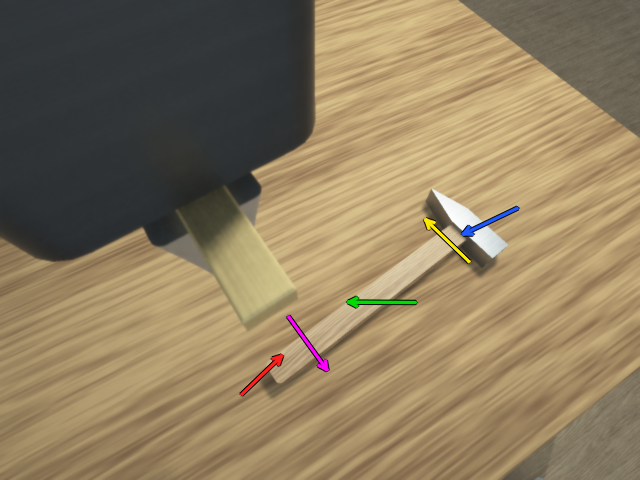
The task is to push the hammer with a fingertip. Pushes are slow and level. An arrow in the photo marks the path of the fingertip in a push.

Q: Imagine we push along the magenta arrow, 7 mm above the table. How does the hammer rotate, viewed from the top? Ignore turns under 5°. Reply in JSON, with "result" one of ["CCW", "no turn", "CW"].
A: {"result": "CCW"}
